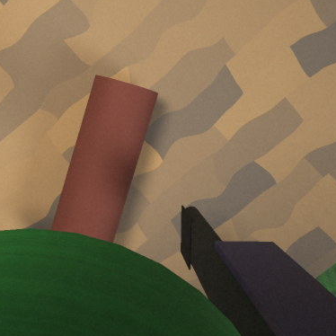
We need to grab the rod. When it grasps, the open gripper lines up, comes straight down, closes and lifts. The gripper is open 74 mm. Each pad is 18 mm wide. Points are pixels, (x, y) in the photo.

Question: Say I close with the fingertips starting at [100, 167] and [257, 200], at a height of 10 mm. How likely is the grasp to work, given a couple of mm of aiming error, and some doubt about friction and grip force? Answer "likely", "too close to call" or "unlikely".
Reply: unlikely
